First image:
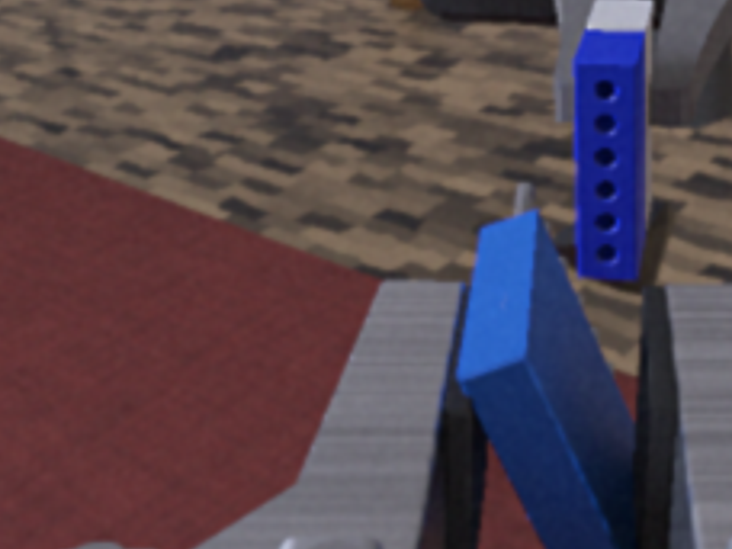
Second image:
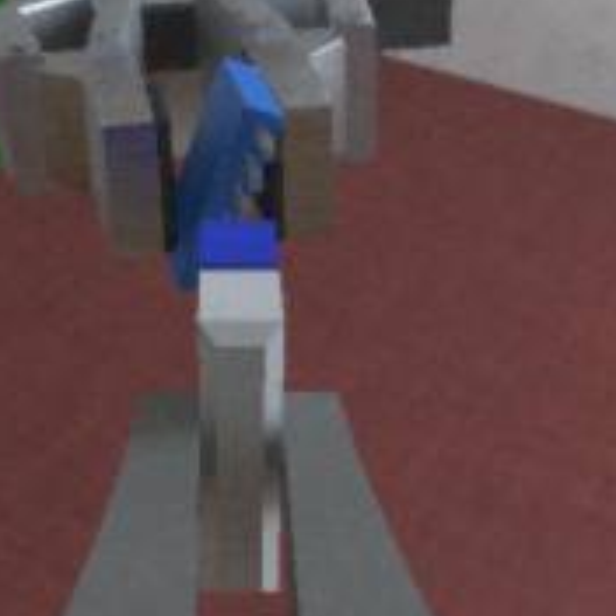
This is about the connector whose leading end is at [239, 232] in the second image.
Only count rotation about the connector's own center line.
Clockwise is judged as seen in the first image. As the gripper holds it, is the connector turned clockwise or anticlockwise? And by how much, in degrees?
23° anticlockwise

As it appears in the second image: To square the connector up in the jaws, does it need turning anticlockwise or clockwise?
Anticlockwise

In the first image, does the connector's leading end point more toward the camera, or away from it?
Away
